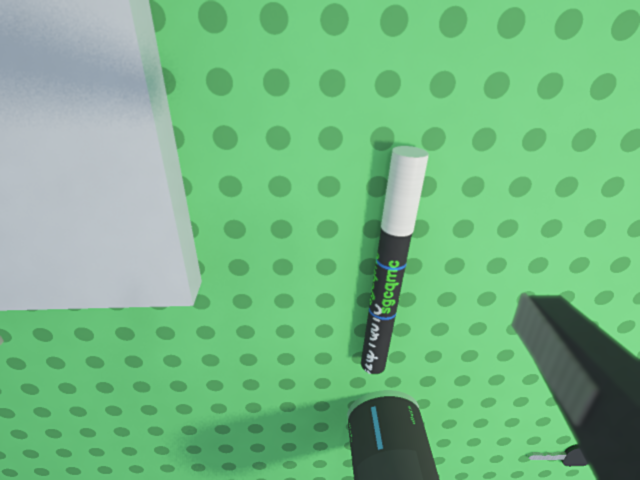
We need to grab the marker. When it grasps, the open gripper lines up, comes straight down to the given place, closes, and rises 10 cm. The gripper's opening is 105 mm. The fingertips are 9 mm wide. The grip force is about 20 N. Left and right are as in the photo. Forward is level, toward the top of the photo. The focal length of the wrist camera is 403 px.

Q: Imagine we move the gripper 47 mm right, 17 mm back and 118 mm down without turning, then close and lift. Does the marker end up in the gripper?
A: Yes

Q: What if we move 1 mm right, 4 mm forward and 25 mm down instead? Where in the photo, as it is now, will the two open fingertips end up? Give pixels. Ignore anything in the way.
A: (60, 242) and (480, 231)
